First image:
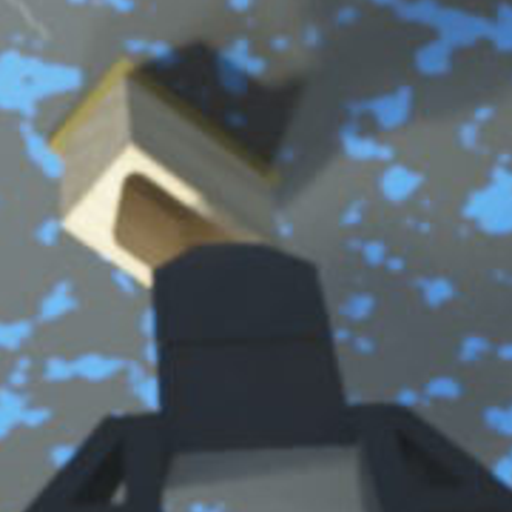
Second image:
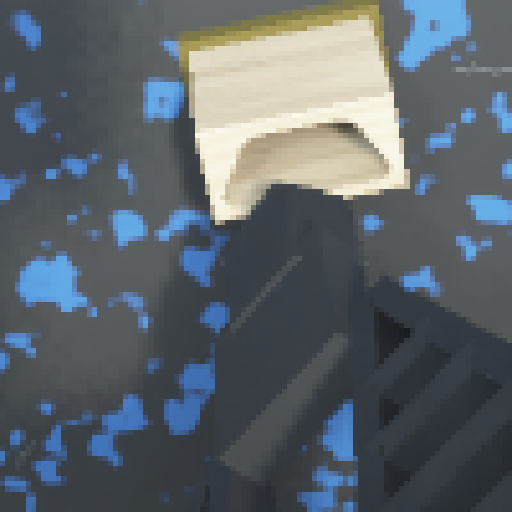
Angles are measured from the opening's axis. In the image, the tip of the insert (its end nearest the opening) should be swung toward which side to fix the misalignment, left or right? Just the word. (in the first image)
left

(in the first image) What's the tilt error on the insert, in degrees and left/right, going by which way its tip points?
2° right

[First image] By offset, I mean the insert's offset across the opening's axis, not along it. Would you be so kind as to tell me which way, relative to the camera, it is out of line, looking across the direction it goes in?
Away from the camera

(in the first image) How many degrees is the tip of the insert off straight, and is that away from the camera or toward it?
2°, toward the camera

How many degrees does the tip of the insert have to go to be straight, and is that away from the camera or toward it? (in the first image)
2°, away from the camera

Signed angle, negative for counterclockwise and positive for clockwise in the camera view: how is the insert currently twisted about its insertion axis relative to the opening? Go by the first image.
-41°

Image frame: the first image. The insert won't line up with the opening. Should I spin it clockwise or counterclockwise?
Spin it 41° clockwise.

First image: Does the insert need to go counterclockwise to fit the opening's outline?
No

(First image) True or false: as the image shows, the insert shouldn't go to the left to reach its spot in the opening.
False

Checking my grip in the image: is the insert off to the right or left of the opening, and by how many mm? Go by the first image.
Right, 6 mm

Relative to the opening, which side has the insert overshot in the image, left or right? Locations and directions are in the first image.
Right
